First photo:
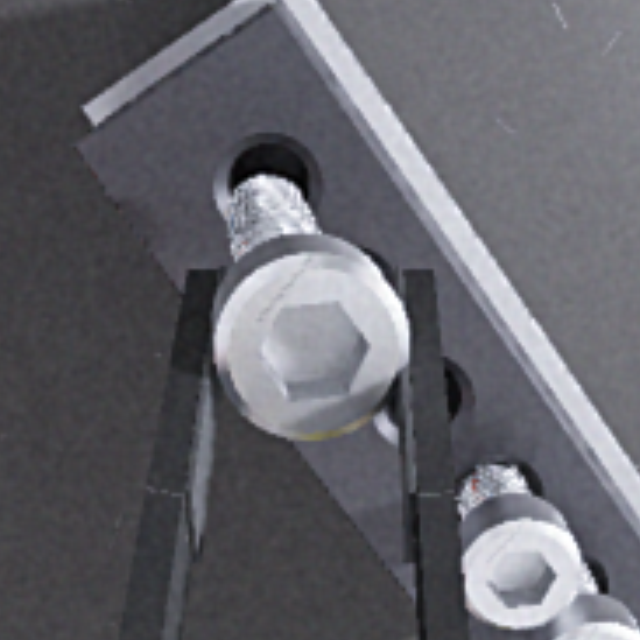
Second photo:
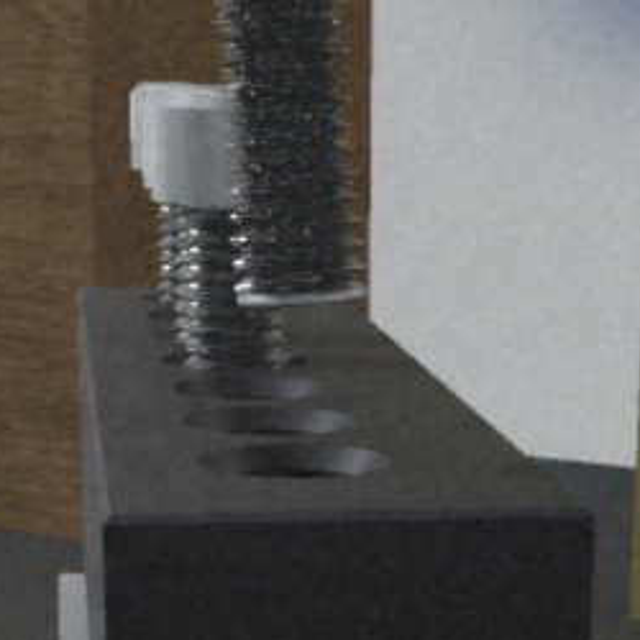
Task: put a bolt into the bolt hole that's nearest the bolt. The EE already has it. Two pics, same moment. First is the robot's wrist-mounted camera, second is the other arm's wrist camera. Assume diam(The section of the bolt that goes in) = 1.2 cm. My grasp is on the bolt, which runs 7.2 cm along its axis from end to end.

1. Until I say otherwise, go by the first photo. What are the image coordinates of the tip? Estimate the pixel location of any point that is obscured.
(265,214)
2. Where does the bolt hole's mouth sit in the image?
(268,186)
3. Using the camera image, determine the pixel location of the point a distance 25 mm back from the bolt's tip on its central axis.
(277,248)
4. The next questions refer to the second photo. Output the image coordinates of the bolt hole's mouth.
(293,460)
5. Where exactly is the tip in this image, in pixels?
(303,301)
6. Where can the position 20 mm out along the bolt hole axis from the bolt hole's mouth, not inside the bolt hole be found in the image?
(293,231)
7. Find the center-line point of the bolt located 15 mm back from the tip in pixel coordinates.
(289,125)
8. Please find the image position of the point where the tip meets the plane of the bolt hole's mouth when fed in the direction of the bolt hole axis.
(303,457)
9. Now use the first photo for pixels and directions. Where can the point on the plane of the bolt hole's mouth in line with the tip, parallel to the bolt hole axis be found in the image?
(268,197)
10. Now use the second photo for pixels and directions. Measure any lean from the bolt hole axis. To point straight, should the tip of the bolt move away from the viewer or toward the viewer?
away
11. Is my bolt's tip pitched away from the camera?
No.
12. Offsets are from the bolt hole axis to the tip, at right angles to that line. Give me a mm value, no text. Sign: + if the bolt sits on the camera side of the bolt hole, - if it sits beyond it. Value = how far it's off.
-2
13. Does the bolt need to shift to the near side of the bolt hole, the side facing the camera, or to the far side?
near
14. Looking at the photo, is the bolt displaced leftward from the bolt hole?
No
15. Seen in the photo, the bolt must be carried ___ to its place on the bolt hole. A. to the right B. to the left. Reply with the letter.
B
